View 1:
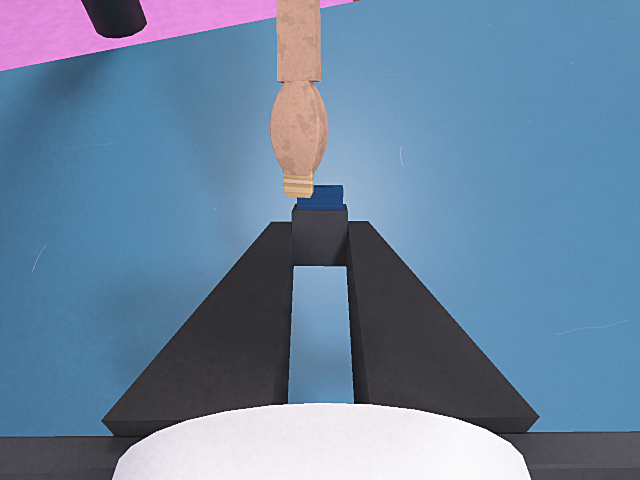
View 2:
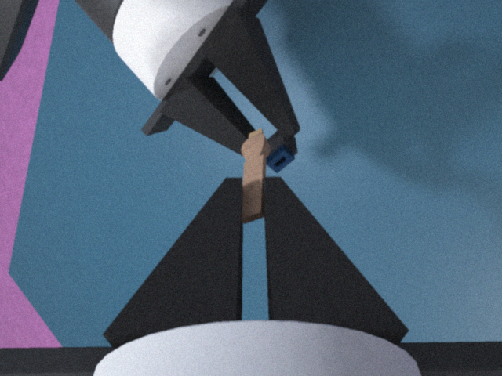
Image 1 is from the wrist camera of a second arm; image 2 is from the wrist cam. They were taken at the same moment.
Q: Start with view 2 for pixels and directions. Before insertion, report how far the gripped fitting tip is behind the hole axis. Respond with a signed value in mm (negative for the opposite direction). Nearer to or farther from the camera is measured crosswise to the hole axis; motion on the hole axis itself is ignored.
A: -19.5
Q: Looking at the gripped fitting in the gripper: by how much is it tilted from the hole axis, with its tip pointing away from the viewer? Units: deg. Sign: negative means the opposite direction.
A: 0
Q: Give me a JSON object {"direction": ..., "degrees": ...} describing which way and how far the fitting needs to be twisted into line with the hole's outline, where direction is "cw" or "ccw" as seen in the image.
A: {"direction": "ccw", "degrees": 20}
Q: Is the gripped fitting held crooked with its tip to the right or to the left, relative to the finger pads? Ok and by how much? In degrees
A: right, 2 degrees
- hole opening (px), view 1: (320, 186)
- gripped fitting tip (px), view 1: (299, 196)
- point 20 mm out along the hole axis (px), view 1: (320, 119)
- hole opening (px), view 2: (280, 162)
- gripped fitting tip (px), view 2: (256, 132)
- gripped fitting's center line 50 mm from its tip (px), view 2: (253, 193)
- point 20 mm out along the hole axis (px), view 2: (281, 183)
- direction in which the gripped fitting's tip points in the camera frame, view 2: [0.04, -0.64, 0.77]
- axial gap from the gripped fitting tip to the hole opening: 0.7 mm
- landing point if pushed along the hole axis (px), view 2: (256, 131)
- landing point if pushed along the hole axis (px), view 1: (299, 199)
